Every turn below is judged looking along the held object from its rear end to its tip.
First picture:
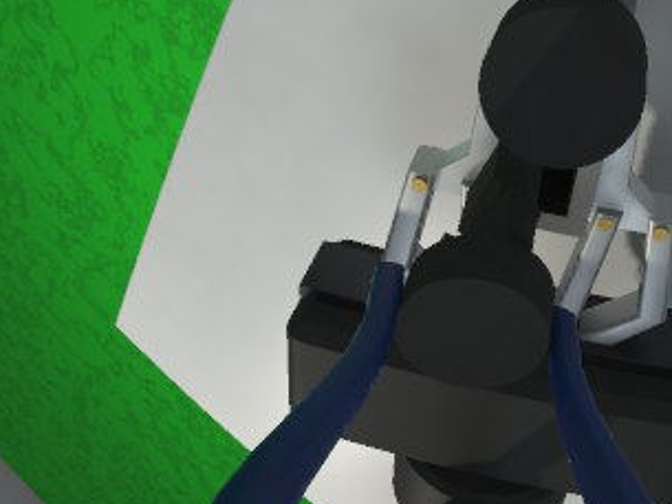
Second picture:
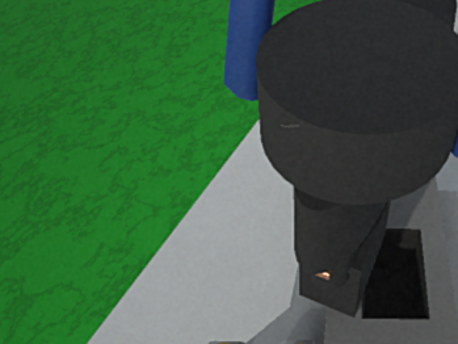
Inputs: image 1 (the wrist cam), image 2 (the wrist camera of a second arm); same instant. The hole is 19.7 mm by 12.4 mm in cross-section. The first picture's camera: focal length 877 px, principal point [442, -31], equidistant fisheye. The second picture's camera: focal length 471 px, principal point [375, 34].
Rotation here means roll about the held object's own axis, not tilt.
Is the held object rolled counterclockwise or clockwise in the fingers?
Clockwise
